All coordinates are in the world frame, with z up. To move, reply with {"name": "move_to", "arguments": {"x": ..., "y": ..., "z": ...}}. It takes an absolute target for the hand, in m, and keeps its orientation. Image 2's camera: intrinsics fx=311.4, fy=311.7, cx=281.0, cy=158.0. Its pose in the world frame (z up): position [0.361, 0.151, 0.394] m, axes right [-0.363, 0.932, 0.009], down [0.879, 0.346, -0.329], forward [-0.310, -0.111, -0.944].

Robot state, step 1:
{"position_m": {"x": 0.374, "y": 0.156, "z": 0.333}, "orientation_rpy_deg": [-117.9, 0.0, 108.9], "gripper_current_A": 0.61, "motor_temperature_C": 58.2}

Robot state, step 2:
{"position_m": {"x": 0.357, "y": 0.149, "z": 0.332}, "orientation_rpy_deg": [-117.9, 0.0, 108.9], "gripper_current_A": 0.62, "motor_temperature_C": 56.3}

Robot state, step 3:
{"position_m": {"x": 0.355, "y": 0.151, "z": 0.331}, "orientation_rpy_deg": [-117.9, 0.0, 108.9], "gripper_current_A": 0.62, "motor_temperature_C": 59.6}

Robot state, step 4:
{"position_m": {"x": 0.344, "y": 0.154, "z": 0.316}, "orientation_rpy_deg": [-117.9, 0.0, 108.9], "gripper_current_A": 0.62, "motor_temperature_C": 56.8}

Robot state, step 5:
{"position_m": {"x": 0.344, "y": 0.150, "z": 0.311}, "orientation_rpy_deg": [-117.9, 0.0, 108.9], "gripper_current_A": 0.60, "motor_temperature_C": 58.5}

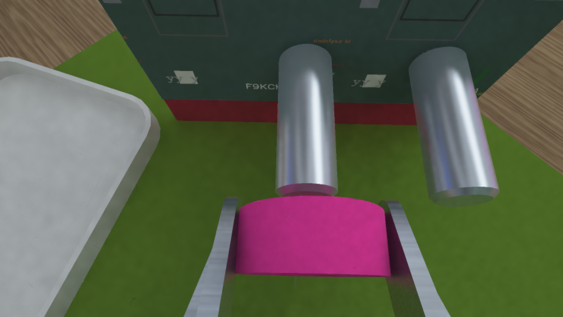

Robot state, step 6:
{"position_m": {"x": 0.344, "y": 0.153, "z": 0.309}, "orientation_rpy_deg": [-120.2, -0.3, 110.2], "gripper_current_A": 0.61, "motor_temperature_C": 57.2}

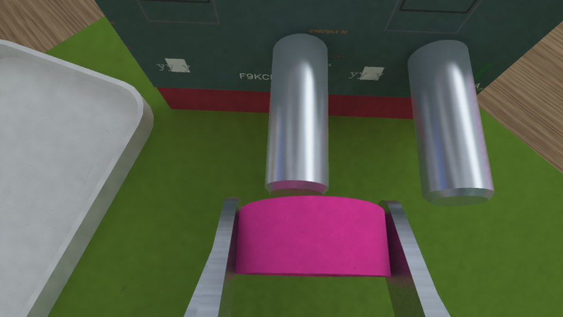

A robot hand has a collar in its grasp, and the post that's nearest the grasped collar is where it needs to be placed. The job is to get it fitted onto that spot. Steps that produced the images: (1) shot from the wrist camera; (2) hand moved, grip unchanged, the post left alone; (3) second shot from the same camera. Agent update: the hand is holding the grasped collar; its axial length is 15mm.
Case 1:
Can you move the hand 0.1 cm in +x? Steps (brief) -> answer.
Now at {"x": 0.344, "y": 0.153, "z": 0.309}
Move by {"x": 0.001, "y": 0.000, "z": 0.000}
x: 0.344 + 0.001 = 0.345
y: 0.153 + 0.000 = 0.153
z: 0.309 + 0.000 = 0.309
=> {"name": "move_to", "arguments": {"x": 0.345, "y": 0.153, "z": 0.309}}
